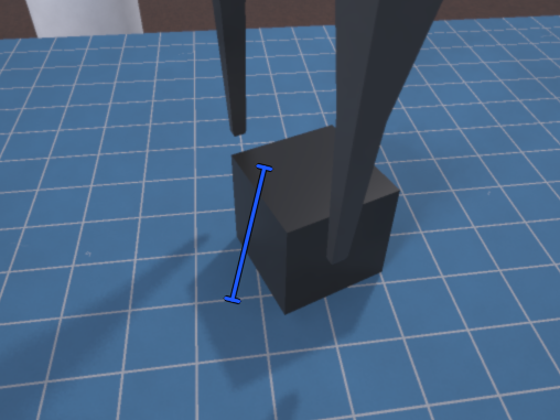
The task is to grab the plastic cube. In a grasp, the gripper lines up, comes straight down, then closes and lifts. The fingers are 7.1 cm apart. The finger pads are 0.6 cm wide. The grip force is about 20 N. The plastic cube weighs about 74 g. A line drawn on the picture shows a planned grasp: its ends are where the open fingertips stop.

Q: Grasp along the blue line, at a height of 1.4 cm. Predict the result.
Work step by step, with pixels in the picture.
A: Open fingertips: (232, 299) and (264, 167)
Way in: clear.
The fingers overlap it by 2.9 cm from their tips.
They meet a corner or a slope.
That's too steep for friction to hold.
Answer: It slips out as the fingers close.
